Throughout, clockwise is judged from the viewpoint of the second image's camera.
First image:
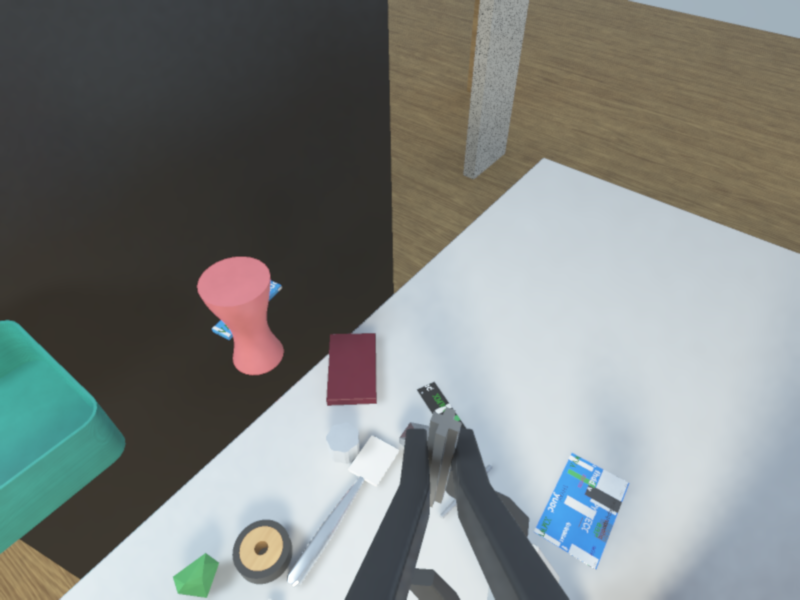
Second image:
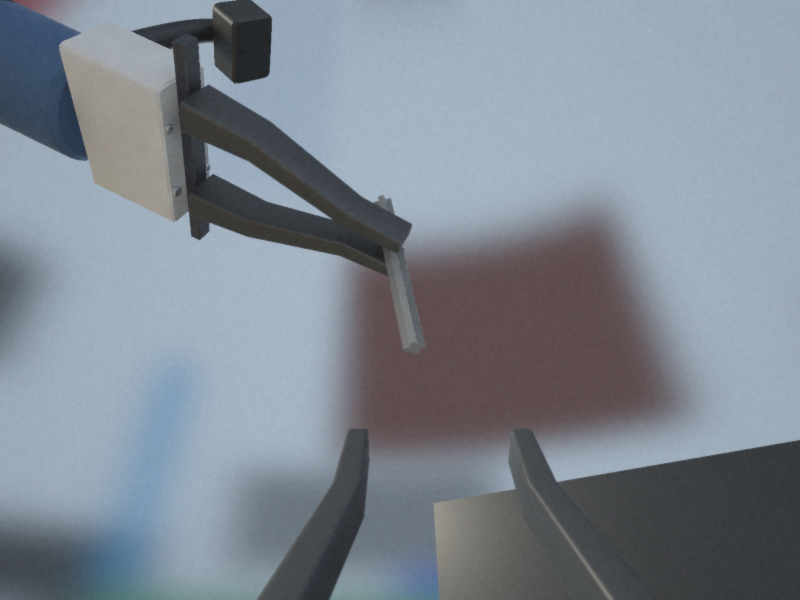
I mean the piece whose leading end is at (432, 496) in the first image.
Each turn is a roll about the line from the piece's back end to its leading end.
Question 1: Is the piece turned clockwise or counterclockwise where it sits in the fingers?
Counterclockwise
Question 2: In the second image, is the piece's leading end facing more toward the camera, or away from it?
Toward
